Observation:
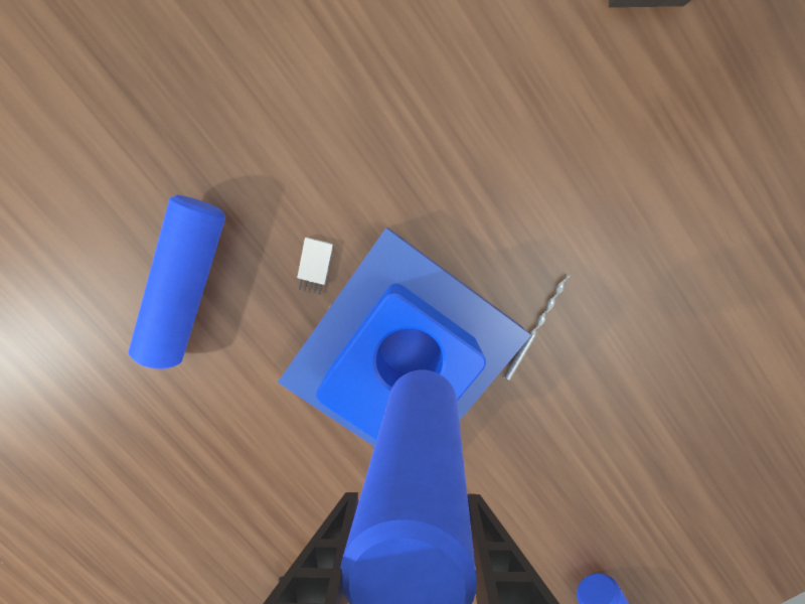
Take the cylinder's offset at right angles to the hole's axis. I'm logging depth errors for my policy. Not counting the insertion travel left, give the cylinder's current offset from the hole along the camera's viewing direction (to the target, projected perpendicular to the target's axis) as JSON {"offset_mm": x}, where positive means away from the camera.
{"offset_mm": 5.0}
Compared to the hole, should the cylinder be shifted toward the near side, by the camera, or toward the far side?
Toward the near side, 5.0 mm.
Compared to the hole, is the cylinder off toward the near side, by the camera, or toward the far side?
Toward the far side, 5.0 mm.
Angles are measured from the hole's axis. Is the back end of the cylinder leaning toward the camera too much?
Yes
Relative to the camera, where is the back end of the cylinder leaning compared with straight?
Toward the camera
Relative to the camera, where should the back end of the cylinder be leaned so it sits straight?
Away from the camera
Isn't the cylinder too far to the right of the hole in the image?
Yes
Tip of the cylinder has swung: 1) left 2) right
2
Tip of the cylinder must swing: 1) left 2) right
1
